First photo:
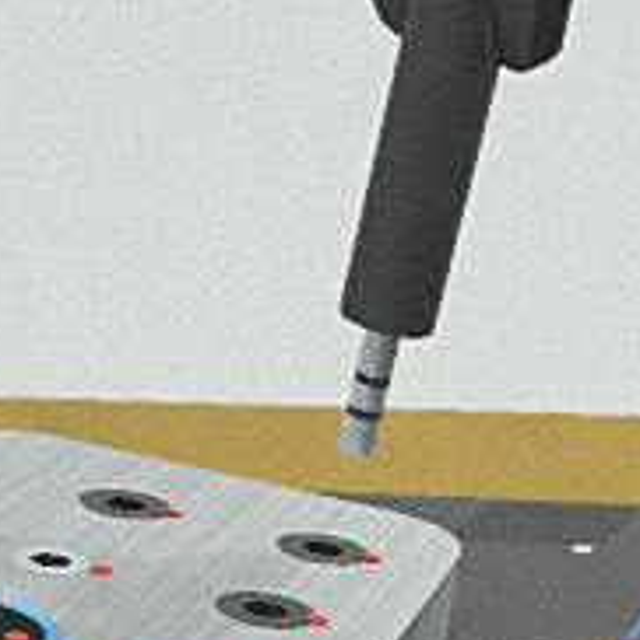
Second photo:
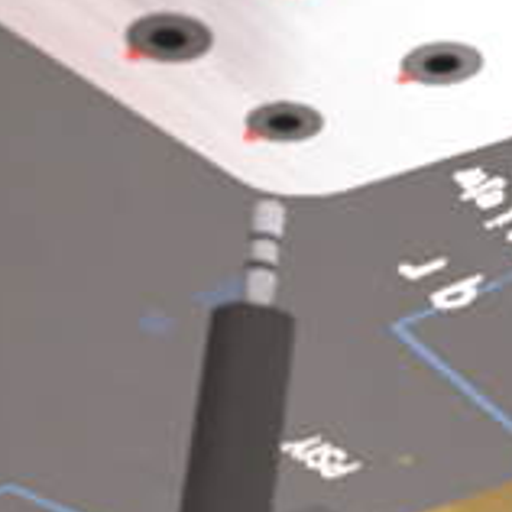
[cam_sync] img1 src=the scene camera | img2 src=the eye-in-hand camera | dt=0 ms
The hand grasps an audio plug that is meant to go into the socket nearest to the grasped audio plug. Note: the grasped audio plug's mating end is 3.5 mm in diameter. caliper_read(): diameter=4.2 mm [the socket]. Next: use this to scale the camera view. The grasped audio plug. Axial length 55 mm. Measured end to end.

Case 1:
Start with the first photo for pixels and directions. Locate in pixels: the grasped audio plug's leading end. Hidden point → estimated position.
(354, 453)
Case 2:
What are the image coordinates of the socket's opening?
(323, 549)
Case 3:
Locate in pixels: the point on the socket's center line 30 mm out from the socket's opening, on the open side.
(369, 255)
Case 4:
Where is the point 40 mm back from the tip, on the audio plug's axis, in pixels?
(451, 52)
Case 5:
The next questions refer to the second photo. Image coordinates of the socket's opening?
(284, 122)
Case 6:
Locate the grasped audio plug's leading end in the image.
(269, 205)
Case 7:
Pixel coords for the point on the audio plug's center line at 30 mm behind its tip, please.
(233, 463)
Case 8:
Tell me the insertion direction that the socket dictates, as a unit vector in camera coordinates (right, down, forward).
[0.03, -0.87, 0.49]
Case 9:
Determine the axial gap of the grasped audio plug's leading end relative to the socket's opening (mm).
10.5 mm
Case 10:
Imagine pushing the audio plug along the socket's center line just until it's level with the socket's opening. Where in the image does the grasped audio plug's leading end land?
(270, 125)
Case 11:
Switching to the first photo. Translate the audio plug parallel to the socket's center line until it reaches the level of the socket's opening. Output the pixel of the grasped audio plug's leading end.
(338, 554)
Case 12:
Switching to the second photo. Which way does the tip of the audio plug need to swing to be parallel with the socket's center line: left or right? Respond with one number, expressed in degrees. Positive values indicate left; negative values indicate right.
6.4
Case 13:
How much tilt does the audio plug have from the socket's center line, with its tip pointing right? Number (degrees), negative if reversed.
6.4
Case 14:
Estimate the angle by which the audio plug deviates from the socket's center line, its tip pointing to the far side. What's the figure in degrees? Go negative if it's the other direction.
-0.1
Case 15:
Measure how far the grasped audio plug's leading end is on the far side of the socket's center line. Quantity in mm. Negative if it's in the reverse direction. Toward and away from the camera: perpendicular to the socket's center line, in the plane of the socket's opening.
0.6
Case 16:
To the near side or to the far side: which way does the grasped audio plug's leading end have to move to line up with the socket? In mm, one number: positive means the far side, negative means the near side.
-0.6
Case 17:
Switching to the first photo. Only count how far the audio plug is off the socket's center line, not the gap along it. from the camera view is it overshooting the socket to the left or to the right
to the right
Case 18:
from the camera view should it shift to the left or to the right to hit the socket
to the left
